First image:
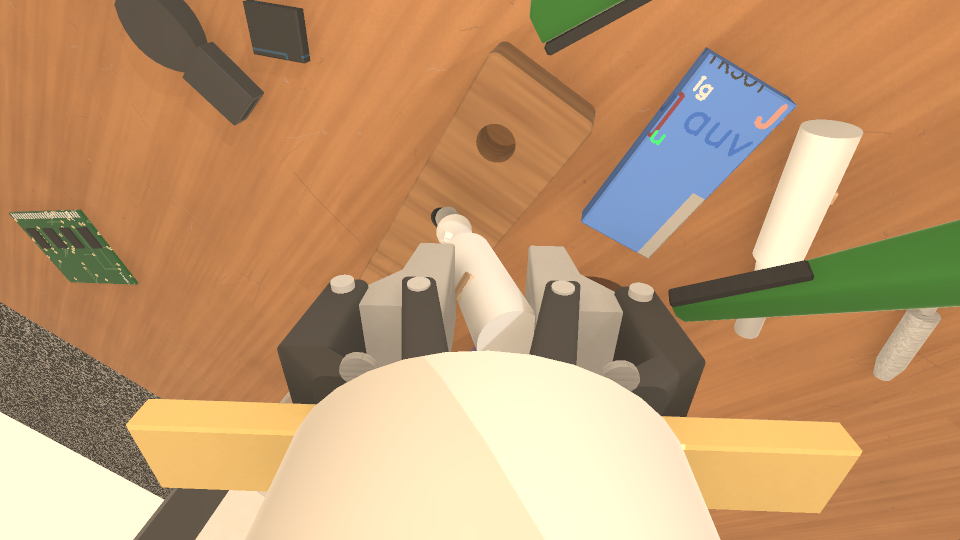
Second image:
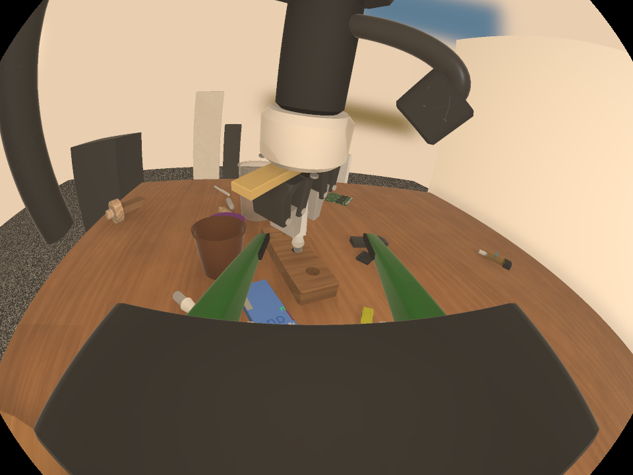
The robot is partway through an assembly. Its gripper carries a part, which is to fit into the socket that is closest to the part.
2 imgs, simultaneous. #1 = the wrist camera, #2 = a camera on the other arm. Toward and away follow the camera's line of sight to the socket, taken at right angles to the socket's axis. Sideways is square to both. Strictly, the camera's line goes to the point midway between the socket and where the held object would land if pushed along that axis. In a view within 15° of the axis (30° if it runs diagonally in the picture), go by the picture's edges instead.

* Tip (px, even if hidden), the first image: [447, 217]
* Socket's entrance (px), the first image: [443, 219]
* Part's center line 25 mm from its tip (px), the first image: [460, 243]
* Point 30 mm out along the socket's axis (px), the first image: [414, 268]
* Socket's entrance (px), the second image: [296, 250]
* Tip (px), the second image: [298, 249]
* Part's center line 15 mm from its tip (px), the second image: [298, 241]
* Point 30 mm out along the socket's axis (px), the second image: [299, 223]
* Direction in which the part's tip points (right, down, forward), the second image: [-0.07, 0.52, 0.85]
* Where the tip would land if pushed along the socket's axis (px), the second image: [297, 252]
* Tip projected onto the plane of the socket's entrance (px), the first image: [449, 213]
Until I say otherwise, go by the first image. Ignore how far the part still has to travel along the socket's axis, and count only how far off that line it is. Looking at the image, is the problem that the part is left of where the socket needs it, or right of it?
It's right of it.
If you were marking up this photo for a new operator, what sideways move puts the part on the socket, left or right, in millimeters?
Left, 0.7 mm
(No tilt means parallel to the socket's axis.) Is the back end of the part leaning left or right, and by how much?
Right, 17°
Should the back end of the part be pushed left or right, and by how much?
Left, 17°
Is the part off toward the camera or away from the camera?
toward the camera
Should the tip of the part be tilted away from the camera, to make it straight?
No
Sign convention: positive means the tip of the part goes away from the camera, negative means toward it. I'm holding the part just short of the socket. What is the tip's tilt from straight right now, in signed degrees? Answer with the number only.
25
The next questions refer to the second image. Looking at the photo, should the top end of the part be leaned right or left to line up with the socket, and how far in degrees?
Right, 3°
